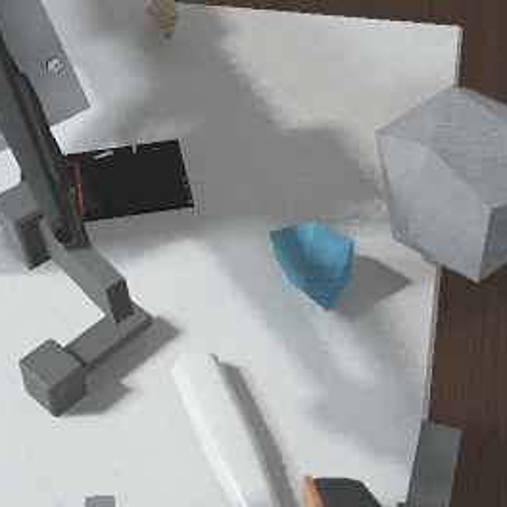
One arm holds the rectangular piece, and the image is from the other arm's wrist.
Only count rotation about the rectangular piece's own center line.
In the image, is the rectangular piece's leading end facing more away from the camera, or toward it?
toward

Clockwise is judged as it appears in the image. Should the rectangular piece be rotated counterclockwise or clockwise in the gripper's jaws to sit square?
counterclockwise
